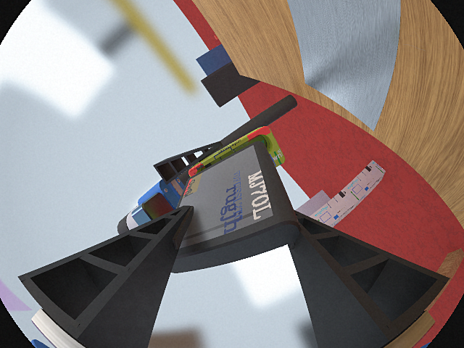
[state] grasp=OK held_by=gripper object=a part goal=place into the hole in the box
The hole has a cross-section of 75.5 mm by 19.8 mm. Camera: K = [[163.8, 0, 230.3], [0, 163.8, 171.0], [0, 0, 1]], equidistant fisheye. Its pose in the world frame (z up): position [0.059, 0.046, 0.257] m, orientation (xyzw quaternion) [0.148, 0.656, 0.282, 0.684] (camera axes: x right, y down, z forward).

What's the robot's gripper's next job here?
Tilt the part's rear end 17° toward the top of the picture, pivoting on its leading end. Shift the part 7 mm right. Then guide it straight in.

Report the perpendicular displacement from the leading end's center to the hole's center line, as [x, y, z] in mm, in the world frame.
[-0.3, 2.9, -6.2]

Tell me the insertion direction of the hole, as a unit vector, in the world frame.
[1.00, 0.00, -0.05]

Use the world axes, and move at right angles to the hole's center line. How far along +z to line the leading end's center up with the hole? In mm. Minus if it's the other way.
-6

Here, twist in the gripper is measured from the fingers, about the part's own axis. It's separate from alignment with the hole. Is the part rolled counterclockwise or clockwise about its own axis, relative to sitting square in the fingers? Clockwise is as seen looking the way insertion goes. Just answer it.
counterclockwise

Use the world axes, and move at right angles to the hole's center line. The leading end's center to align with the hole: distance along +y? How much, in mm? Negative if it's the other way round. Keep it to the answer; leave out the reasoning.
3
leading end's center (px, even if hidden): (224, 167)
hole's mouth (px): (233, 161)
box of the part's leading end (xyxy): [189, 142, 265, 188]
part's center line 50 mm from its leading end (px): (220, 213)
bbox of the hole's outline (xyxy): [196, 134, 271, 187]
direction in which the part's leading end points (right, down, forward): [0.01, -0.50, 0.86]

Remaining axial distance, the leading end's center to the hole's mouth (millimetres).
Can't tell exactly from nearly end-on: about 16 to 31 mm. A side view would help.
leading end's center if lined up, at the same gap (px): (233, 165)
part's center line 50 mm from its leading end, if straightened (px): (218, 188)
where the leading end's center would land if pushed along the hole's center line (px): (225, 163)
